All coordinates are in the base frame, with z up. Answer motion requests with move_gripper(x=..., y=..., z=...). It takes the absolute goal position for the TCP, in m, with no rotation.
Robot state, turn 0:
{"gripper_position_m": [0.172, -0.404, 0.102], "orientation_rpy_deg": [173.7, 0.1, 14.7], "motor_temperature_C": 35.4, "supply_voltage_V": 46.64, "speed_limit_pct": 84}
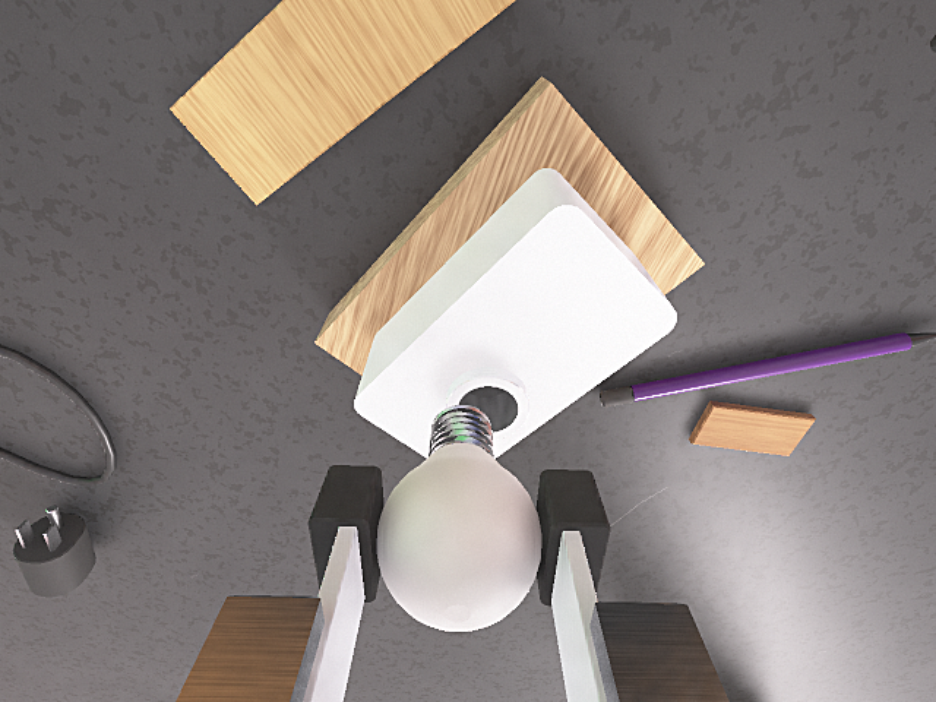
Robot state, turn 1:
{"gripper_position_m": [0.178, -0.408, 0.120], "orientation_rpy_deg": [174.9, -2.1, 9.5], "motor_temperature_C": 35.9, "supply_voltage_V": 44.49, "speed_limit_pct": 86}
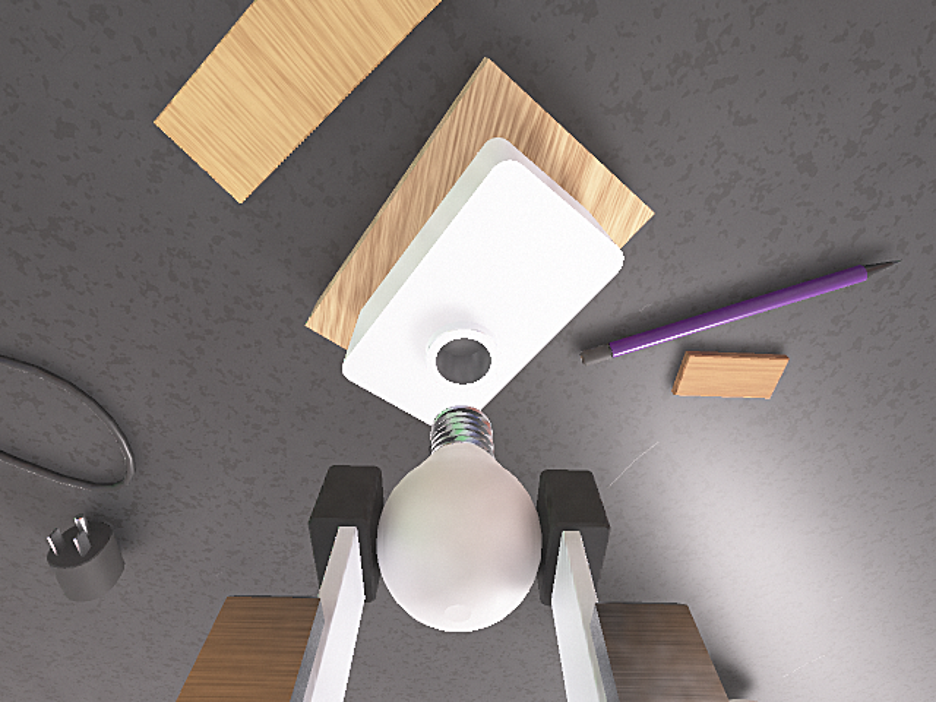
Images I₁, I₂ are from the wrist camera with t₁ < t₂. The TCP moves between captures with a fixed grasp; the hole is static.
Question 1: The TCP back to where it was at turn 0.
move_gripper(x=0.172, y=-0.404, z=0.102)
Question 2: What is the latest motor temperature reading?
35.9 C
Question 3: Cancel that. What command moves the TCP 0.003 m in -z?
move_gripper(x=0.178, y=-0.408, z=0.117)
